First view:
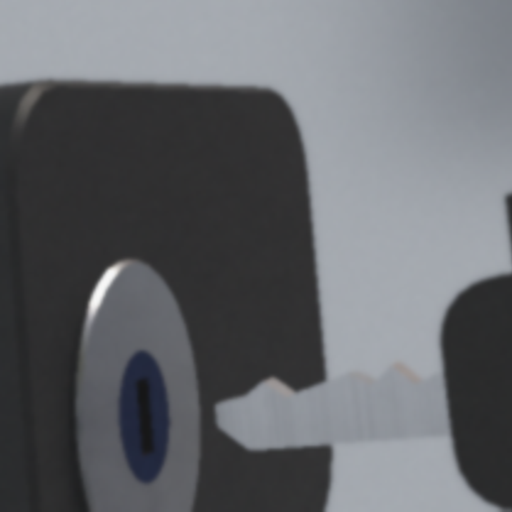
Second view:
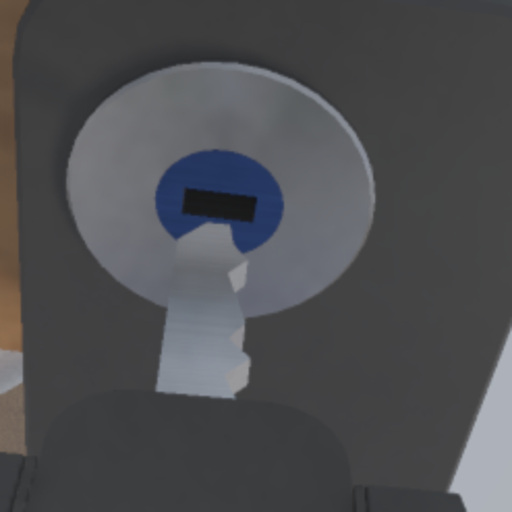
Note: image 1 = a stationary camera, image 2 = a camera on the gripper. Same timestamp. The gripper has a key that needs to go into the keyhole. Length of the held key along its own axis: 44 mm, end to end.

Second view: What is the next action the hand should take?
Swing the key's back end 2° to the far side, pivoting on its tip. Shift the key 3 mm to the far side. Then guide it straight in.
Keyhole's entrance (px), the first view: x=144, y=416
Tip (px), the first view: x=222, y=413
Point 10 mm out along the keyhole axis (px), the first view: x=239, y=411
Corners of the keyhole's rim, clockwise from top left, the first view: x=135, y=380, x=147, y=377, x=153, y=451, x=141, y=456
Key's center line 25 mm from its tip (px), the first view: x=471, y=394
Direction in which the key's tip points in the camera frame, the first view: [-0.93, 0.14, 0.34]
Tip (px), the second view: x=217, y=236
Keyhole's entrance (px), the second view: x=219, y=205
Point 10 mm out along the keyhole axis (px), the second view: x=211, y=267
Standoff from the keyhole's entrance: 9 mm
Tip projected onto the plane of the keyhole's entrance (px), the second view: x=224, y=179
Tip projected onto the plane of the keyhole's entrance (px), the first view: x=132, y=418

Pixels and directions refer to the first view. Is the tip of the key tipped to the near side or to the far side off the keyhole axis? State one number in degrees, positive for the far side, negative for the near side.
2

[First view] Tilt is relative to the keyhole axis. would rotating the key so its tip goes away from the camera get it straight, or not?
no

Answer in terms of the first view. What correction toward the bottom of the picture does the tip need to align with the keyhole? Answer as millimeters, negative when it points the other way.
0

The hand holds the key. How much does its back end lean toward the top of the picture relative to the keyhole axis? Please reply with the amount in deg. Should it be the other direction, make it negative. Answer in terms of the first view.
1
